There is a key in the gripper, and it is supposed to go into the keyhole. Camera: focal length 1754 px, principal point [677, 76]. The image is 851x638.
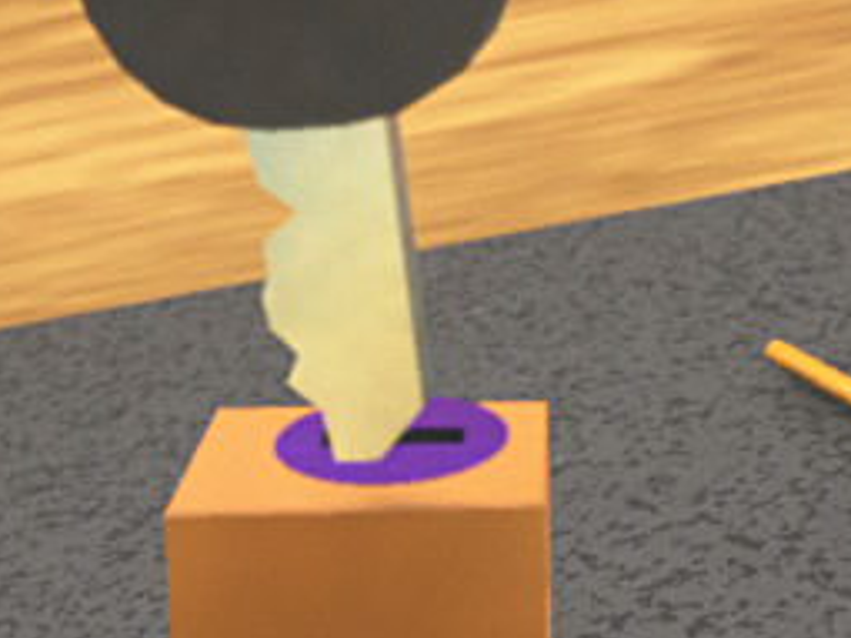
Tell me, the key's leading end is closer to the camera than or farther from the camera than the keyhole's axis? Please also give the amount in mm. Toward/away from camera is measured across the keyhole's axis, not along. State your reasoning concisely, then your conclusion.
Tip at [364, 452], keyhole at [392, 437]
Gap along the axis ≈ 3.0 mm
Pushed straight in, it lands at [365, 502]
Its miss has a component of 62.5 px closer to the camera
Scale that way ≈ 6.73 px/mm
Offset = 62.5 / 6.73 = 9.3 mm
Answer: 9.3 mm closer
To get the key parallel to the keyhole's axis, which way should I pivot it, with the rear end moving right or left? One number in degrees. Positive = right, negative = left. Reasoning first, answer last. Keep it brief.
Tip at [364, 452]
20 mm back along its center line: [315, 104]
If it were straight, that would be at [352, 103]
The difference has a component of 37.4 px left
At about 18.82 px/mm, that's 37.4 / 18.82 = 2.0 mm
Its rear end leans asin(2.0 / 20) = 6° that way, so its tip points right
Answer: 6
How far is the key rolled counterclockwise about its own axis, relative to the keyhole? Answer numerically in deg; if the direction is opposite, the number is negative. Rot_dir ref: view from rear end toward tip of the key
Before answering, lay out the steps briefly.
Across its tip, its midline runs from [343, 453] to [385, 451]
Matched to the keyhole, that would run from [341, 455] to [386, 449]
So it's rolled about 14° clockwise
Answer: -14
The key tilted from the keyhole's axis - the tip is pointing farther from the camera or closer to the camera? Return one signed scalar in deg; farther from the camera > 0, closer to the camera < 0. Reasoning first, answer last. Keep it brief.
Tip at [364, 452]
20 mm back along its center line: [315, 104]
If it were straight, that would be at [352, 103]
The difference has a component of 1.7 px farther from the camera
At about 3.65 px/mm, that's 1.7 / 3.65 = 0.5 mm
Its rear end leans asin(0.5 / 20) = 1° that way, so its tip points closer to the camera
Answer: -1
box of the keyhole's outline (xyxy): [317, 427, 465, 447]
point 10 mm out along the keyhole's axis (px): [388, 282]
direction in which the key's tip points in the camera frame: [0.10, 0.98, 0.18]
